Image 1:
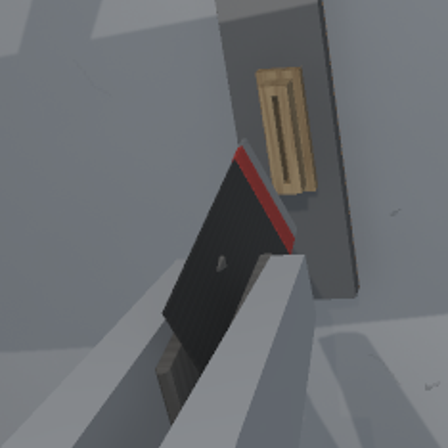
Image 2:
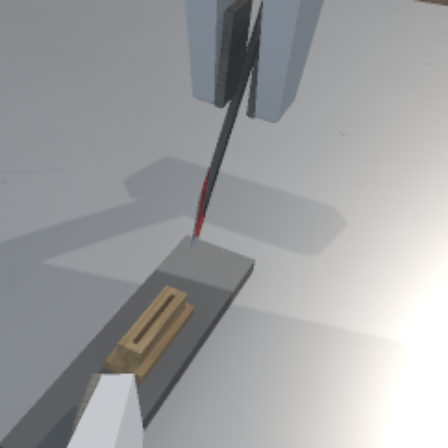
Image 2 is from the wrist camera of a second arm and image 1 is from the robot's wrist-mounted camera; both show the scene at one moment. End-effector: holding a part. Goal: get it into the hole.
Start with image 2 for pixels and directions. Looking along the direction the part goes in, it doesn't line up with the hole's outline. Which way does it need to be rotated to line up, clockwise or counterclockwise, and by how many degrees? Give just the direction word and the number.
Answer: clockwise 20
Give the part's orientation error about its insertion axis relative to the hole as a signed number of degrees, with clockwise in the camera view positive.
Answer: -20°
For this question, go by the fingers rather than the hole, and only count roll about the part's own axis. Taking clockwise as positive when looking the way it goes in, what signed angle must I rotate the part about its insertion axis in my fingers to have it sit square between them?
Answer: 20°
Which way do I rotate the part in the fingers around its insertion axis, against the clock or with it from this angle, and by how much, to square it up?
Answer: With the clock, 20°
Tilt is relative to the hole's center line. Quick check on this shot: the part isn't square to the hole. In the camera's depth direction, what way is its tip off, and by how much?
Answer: Away from the camera, 2°
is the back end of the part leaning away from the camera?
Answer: no
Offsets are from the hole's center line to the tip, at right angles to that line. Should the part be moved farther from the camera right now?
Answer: No
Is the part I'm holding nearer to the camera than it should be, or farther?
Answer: It's farther than it should be.
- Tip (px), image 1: [269, 184]
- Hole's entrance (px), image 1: [280, 141]
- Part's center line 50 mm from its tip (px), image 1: [217, 343]
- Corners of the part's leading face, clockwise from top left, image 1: [241, 139], [245, 137], [297, 228], [292, 230]
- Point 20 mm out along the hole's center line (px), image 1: [255, 179]
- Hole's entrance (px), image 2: [154, 317]
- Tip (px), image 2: [196, 223]
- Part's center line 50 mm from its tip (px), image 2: [255, 39]
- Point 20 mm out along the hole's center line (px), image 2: [163, 254]
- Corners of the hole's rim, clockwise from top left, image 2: [170, 293], [175, 295], [136, 343], [131, 341]
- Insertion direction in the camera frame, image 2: [-0.16, 0.88, 0.45]
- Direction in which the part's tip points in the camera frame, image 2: [-0.28, 0.83, 0.48]
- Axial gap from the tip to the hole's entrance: 30 mm
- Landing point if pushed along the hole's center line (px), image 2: [181, 318]
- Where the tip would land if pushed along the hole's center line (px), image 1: [305, 126]
